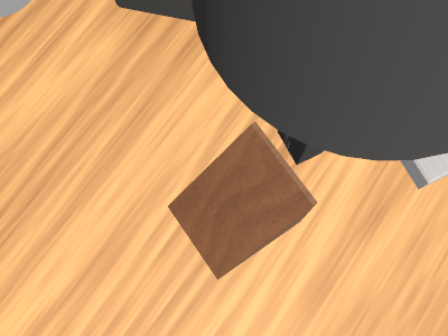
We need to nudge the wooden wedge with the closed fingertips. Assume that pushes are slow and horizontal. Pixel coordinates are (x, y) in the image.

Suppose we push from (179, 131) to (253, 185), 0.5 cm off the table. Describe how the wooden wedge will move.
It slides, and turns clockwise by about 15° (seen from above).
